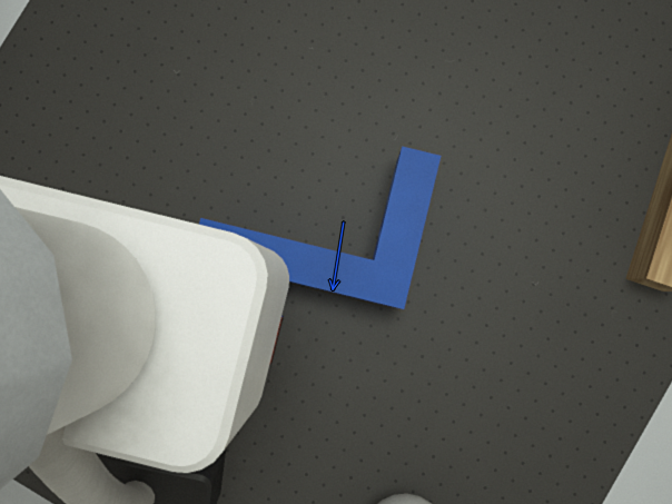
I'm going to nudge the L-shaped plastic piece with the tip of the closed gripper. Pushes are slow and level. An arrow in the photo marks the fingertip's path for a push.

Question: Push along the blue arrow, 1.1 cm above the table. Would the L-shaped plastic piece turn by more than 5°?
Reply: No
